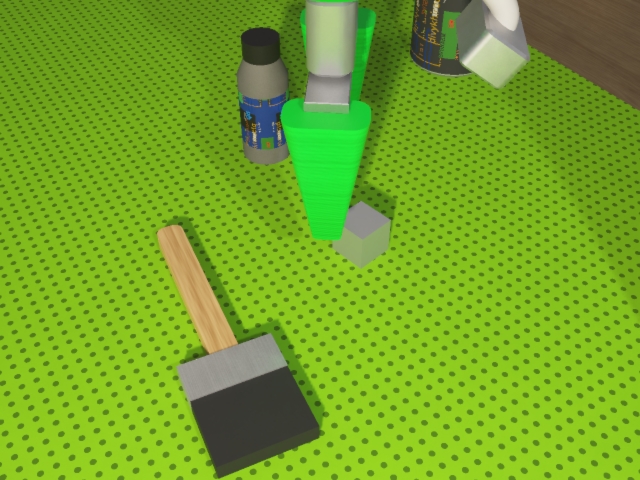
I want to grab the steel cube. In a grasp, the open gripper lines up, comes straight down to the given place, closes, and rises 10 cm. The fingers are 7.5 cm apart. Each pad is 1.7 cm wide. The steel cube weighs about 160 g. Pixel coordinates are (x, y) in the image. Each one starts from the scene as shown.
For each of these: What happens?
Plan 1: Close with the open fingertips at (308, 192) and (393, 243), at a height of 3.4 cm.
The fingers miss it, and close on air.
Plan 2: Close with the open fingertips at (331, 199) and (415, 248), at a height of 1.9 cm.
It's held firmly, and lifts cleanly.
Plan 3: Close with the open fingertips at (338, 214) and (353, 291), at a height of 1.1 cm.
It slips out as the fingers close.
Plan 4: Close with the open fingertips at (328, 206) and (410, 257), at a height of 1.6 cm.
It's held firmly, and lifts cleanly.
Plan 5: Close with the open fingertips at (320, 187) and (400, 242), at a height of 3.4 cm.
The fingers miss it, and close on air.
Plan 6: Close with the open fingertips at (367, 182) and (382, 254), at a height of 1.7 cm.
It slips out as the fingers close.
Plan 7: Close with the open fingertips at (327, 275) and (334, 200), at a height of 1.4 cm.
It slips out as the fingers close.
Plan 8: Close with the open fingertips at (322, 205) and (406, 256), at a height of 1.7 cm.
It's held firmly, and lifts cleanly.
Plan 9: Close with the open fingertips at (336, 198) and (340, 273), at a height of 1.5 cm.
It slips out as the fingers close.
